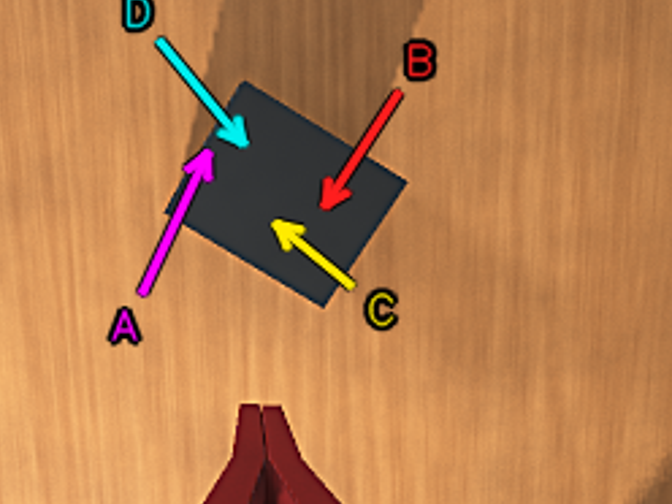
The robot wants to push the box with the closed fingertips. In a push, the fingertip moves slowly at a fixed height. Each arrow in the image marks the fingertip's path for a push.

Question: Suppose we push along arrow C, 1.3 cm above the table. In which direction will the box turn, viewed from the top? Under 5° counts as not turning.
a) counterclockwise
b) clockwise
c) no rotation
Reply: b
